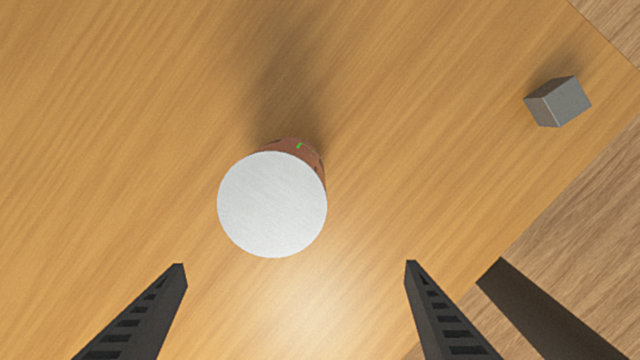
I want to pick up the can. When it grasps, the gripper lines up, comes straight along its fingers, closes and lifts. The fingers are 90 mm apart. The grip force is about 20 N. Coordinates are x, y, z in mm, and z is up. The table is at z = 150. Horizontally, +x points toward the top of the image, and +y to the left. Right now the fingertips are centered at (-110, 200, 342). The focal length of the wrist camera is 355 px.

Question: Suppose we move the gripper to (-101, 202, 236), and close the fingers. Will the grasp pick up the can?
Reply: No

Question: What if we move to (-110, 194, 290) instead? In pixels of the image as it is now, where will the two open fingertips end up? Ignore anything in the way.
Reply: (231, 232) and (393, 230)

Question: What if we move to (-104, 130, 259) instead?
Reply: (342, 207) and (483, 205)

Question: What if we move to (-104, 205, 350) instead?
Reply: (163, 268) and (397, 265)

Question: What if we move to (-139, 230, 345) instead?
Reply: (115, 340) and (330, 337)

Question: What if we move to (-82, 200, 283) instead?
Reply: (221, 180) and (382, 177)

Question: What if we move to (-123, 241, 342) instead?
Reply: (90, 302) and (305, 300)

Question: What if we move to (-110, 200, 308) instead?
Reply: (210, 244) and (388, 241)
